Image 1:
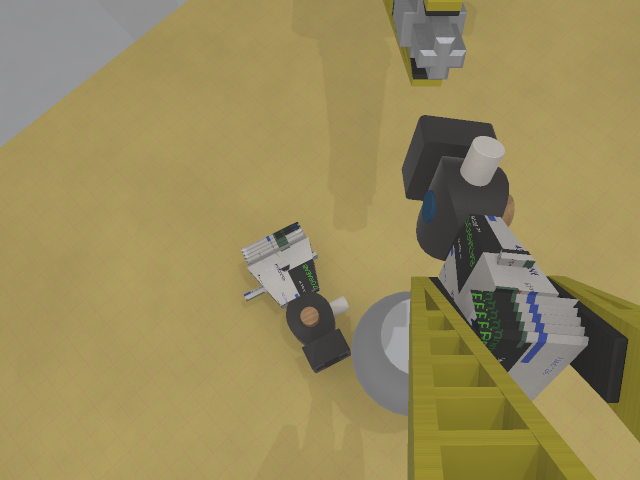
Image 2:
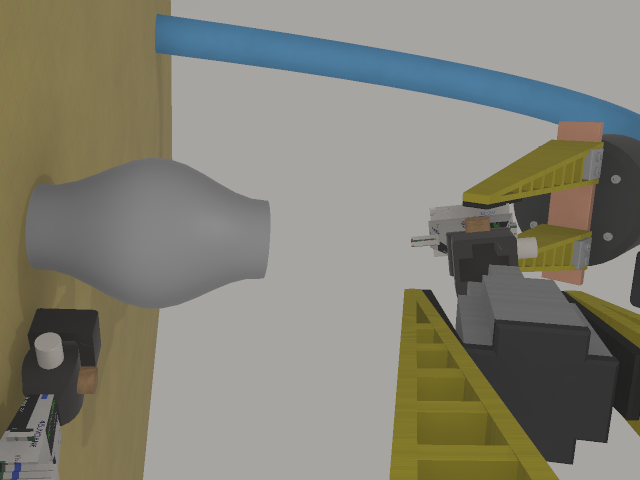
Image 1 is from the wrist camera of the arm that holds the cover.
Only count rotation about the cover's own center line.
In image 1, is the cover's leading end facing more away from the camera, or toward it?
Away
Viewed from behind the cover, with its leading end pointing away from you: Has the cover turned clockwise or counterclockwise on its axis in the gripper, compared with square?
Clockwise
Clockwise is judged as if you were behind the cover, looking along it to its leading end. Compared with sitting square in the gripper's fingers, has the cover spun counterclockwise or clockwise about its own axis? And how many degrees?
Clockwise, 8.3 deg
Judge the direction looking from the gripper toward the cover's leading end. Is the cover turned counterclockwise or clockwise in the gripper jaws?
Clockwise
